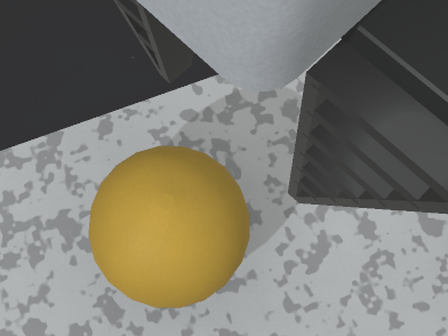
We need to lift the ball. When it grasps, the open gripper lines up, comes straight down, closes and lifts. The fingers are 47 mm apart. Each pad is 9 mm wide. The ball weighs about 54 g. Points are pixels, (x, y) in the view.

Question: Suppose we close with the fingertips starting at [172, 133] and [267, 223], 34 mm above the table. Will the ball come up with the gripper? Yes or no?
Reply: No
